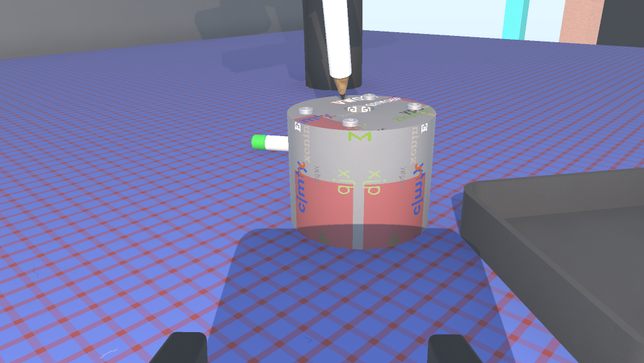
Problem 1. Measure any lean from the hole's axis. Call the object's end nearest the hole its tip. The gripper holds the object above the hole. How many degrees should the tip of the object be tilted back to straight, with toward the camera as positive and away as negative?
+21°
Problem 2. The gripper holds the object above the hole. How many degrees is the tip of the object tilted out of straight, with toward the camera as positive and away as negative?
-21°
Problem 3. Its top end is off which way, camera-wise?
Toward the camera.
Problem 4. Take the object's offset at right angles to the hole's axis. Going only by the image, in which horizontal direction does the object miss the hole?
Leftward
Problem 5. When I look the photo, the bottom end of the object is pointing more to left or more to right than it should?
right
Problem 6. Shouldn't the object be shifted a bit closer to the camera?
Yes
